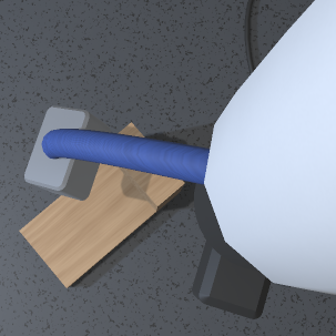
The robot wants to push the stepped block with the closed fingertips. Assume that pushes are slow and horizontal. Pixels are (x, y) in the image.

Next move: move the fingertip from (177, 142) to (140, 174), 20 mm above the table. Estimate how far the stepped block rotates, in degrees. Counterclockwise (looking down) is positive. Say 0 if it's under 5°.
0
